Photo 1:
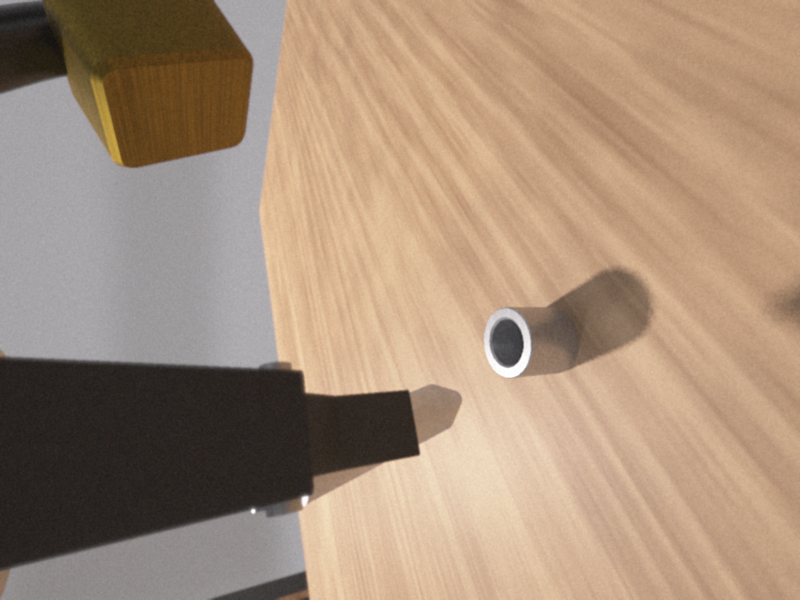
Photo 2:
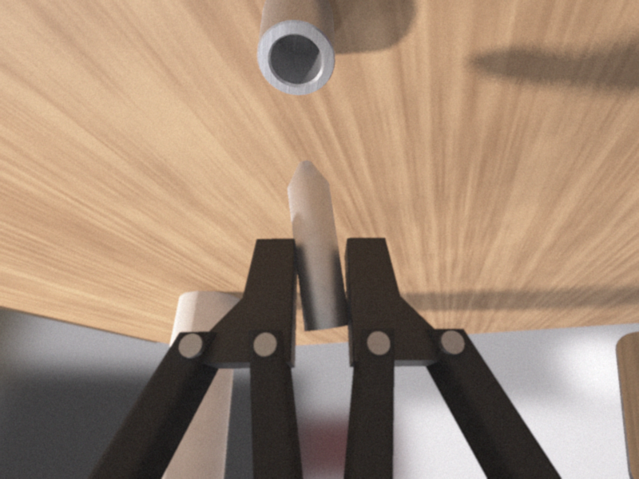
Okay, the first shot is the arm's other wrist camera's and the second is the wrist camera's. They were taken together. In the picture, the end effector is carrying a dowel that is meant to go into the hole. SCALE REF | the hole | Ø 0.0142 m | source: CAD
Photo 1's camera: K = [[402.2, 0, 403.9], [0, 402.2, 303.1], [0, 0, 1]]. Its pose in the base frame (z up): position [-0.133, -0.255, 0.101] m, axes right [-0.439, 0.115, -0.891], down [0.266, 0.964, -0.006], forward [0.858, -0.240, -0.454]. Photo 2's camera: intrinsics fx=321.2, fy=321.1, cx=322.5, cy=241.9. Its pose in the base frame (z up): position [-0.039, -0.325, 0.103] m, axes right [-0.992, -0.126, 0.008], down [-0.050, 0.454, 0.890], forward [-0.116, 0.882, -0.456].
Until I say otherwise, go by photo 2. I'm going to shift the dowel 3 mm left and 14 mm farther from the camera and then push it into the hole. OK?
Not yet. That move goes the wrong way. Tilt the dowel's back end 8.5° left and 13.7° closer to the camera, pivoting on its tip. Move the dowel 3 mm left and 14 mm closer to the camera. Then push it straight in.

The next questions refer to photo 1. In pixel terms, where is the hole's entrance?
[505, 342]

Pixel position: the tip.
[456, 397]

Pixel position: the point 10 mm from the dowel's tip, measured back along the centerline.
[428, 411]

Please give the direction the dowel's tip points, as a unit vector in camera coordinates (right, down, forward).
[0.76, -0.17, 0.63]

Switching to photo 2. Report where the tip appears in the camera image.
[305, 163]

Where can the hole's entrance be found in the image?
[296, 62]

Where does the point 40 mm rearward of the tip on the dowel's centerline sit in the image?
[324, 307]

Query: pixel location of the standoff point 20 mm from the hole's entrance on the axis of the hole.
[293, 114]

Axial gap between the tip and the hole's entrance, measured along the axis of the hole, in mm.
23 mm

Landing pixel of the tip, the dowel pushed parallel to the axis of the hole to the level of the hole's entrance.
[306, 107]

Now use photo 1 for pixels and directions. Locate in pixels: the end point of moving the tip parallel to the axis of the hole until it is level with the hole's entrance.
[523, 389]

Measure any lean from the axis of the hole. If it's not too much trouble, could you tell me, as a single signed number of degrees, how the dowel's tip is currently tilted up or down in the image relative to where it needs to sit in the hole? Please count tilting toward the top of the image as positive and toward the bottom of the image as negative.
+12.5°

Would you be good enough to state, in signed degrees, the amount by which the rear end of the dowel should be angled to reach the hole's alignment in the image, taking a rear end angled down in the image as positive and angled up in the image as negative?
-12.5°
